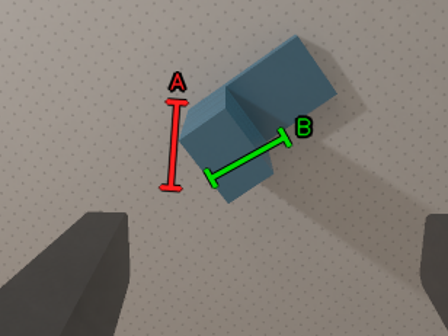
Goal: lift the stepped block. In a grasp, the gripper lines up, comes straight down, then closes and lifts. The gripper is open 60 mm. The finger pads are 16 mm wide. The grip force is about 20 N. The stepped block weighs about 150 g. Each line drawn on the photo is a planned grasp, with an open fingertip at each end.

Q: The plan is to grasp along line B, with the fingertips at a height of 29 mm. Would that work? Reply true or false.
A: true
